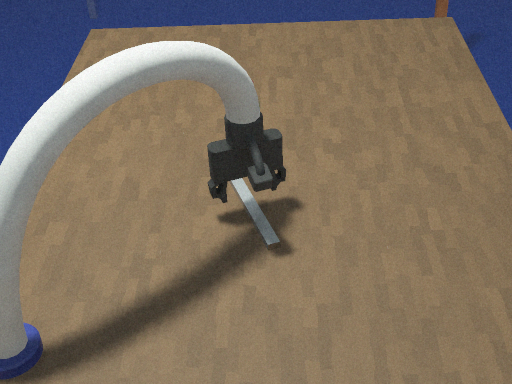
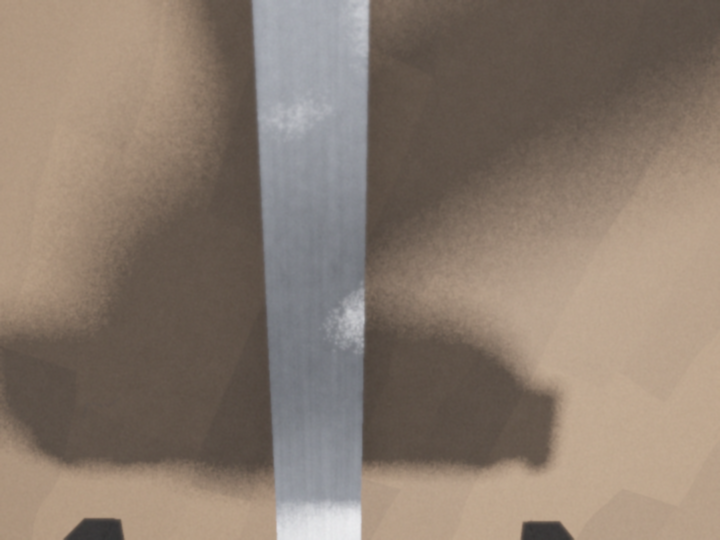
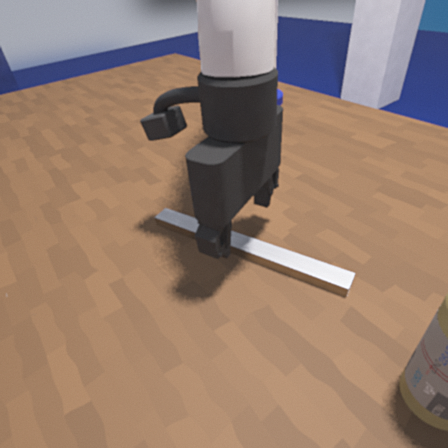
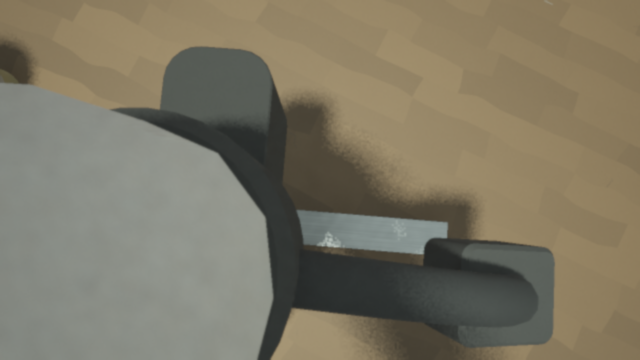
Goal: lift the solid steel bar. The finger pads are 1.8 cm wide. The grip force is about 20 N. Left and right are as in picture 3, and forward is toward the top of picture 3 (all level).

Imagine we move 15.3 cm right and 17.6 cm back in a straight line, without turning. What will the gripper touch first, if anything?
The bottle
